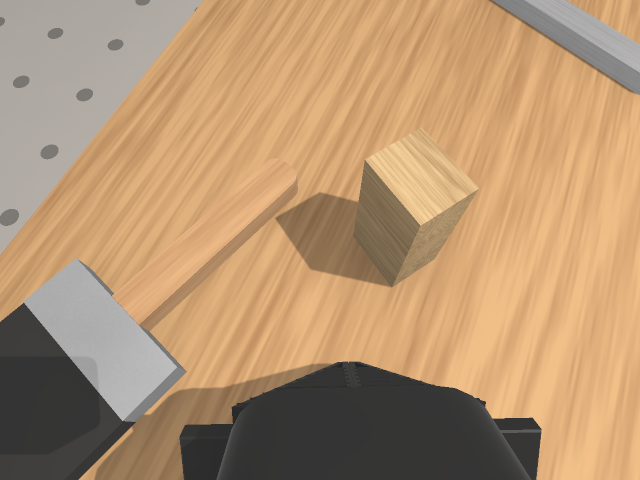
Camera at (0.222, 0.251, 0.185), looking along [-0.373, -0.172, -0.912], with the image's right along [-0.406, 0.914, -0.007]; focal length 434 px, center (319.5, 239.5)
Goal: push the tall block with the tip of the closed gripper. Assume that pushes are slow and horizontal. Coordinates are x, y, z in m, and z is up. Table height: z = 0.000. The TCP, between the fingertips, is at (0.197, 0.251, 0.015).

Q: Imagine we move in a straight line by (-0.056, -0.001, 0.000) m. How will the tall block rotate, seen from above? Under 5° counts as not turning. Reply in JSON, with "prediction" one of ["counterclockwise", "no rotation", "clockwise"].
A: {"prediction": "counterclockwise"}

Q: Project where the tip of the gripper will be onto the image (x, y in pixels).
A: (396, 243)

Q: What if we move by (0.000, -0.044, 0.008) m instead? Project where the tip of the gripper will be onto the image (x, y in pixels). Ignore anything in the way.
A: (241, 318)

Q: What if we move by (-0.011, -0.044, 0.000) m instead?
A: (257, 298)

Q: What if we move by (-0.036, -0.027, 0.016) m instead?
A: (319, 247)

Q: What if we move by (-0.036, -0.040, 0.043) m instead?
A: (284, 200)
